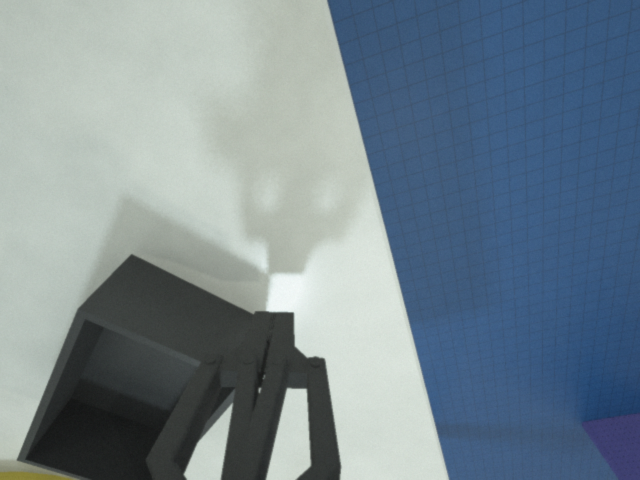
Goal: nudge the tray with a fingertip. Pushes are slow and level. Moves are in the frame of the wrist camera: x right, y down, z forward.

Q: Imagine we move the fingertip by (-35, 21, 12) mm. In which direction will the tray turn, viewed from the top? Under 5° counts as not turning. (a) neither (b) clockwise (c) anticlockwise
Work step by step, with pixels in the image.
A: The push goes from (274, 319) to (212, 352).
In the image, it goes mostly left.
The center of mass is at (145, 381). Projected to the push's height, it's at (140, 390).
The push's line passes through the center of mass.
Pushing left, through the center of mass, slides it with almost no turn.
Answer: a
